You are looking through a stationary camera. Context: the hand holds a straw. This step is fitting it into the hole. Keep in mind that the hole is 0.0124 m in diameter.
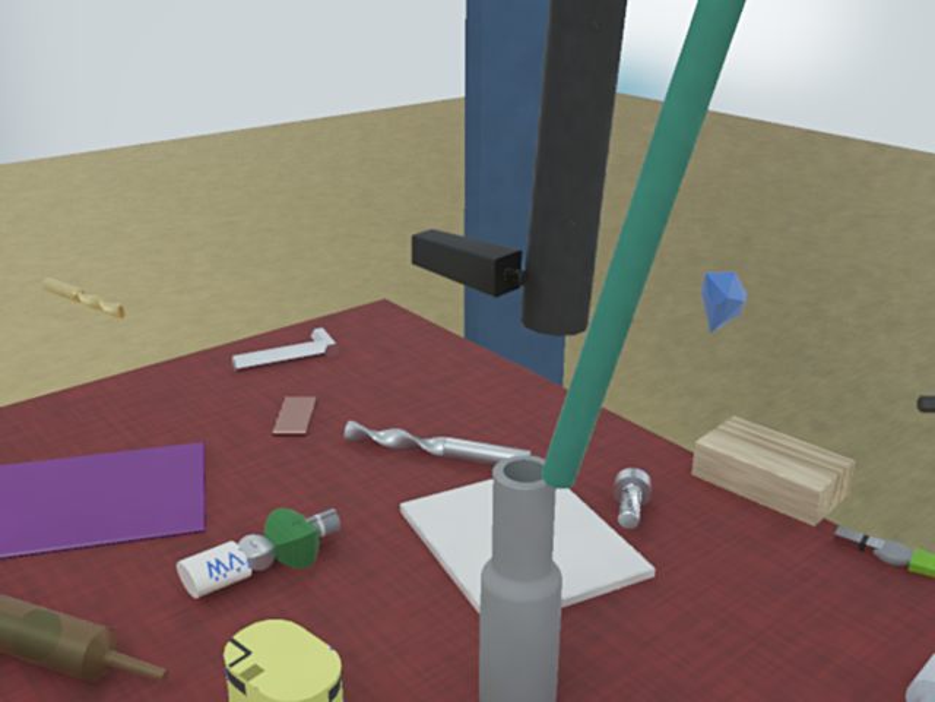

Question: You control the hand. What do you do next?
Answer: Tilt the straw's top 12° left and 9° to the far side, pivoting on its tip. Move the straw 9.1 mm left and 8.5 mm to the far side. Then push it straight in.
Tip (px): (557, 477)
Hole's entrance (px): (525, 470)
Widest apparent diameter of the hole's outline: 44 px
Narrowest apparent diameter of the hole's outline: 23 px
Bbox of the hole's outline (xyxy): [502, 459, 547, 482]
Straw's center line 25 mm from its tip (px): (582, 405)
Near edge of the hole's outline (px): (524, 482)
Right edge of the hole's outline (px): (547, 472)
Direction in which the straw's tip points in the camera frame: [-0.20, 0.81, 0.55]
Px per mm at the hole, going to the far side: 1.9
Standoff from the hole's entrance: 3.8 mm
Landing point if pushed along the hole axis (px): (557, 489)
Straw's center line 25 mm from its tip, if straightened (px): (561, 394)
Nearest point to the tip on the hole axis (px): (525, 459)
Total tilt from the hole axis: 15°
